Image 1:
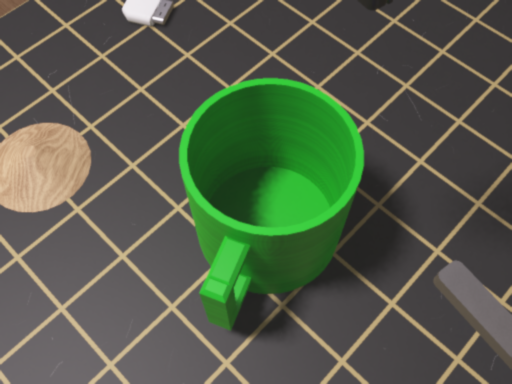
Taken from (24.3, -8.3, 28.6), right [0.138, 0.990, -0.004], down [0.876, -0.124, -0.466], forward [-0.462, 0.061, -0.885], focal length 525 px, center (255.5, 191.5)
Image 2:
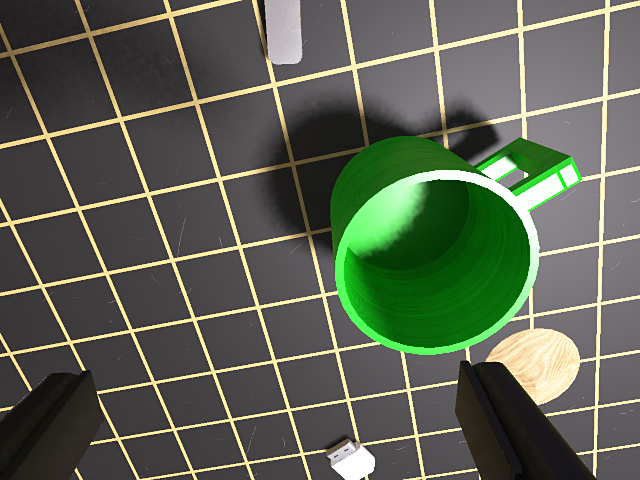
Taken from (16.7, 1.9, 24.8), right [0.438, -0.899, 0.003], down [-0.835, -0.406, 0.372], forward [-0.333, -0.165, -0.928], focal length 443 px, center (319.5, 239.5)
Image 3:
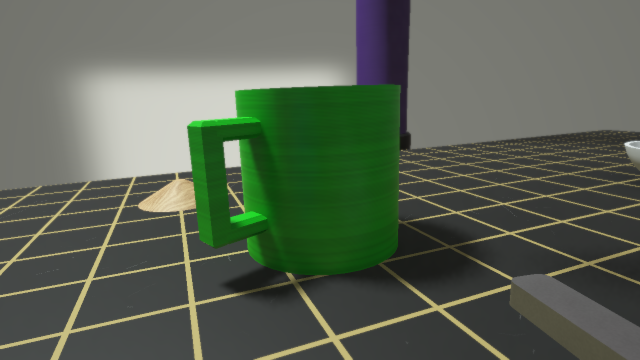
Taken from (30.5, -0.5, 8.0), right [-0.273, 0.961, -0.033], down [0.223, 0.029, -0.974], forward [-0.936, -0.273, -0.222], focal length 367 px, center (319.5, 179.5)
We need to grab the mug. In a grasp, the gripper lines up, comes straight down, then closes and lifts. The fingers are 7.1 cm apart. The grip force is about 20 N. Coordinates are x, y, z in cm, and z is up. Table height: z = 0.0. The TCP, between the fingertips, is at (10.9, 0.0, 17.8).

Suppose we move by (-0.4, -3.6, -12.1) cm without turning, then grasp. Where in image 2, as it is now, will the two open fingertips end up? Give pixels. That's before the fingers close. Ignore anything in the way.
(289, 248) and (441, 243)

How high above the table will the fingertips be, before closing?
5.7 cm

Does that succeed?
Yes.
